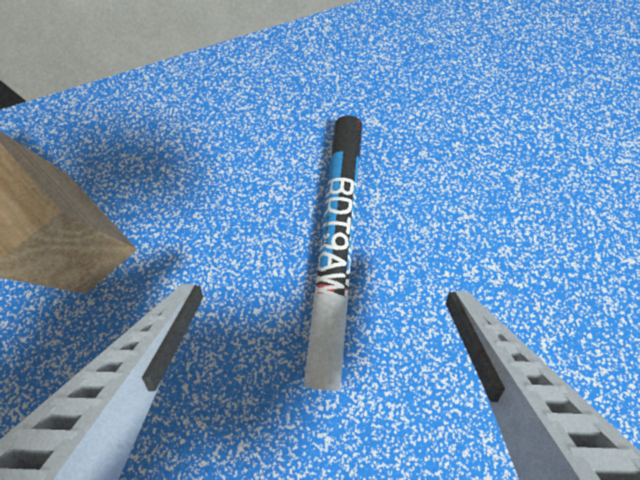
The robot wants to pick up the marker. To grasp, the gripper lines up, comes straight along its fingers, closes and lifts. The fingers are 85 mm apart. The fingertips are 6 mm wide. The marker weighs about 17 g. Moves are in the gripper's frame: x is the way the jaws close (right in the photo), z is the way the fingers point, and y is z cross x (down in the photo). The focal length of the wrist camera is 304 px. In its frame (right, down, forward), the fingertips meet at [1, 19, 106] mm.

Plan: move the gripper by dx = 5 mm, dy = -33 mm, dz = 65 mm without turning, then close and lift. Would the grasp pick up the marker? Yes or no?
No
